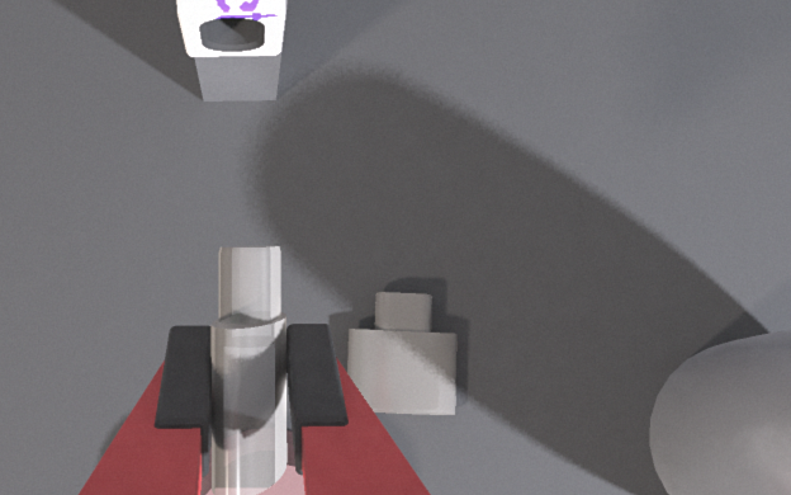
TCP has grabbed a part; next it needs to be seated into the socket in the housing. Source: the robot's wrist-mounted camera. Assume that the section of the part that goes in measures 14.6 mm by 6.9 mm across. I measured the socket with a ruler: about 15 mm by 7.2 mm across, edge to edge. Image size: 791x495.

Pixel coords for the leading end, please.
[250, 246]
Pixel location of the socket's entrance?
[232, 35]
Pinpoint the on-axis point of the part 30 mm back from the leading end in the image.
[251, 469]
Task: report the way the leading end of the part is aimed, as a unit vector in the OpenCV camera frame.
[0.00, -1.00, 0.01]
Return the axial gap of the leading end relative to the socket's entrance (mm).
28.8 mm
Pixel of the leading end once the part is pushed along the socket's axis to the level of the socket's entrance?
[247, 37]
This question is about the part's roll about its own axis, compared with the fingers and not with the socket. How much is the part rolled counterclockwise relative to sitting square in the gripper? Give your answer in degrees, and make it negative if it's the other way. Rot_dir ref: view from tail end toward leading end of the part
11
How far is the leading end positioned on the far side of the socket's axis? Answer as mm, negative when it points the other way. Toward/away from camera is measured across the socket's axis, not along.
0.8
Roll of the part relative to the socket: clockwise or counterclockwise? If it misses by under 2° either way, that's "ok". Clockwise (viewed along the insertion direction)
counterclockwise
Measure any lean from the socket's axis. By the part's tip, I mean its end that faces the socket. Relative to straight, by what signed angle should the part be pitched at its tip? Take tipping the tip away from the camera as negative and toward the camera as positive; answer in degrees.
-5°
